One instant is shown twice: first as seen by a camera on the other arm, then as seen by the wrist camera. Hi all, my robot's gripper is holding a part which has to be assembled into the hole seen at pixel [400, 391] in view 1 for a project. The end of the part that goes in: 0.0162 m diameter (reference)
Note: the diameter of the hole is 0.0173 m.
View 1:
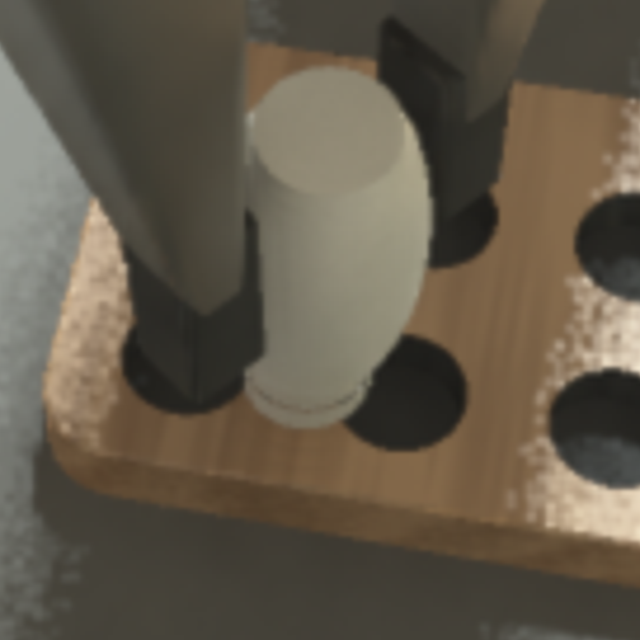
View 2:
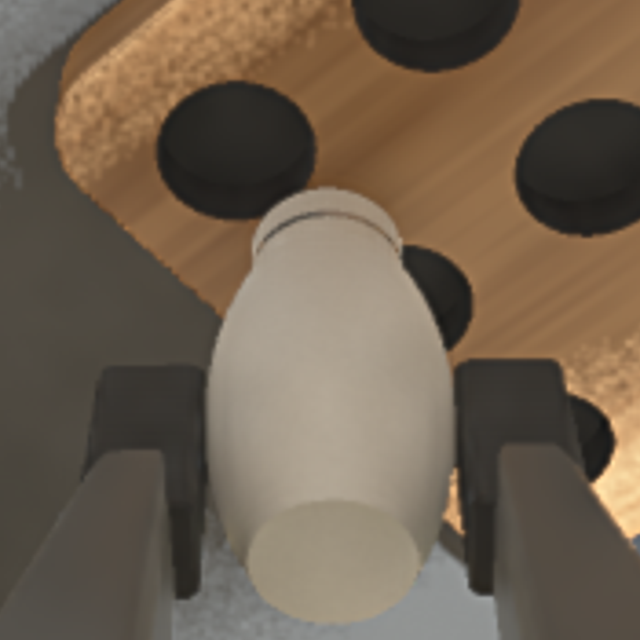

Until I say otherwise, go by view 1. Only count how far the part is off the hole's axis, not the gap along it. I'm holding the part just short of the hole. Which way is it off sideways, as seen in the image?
Left.
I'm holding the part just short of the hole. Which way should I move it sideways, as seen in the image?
Right.
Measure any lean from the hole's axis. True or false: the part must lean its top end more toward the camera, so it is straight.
False
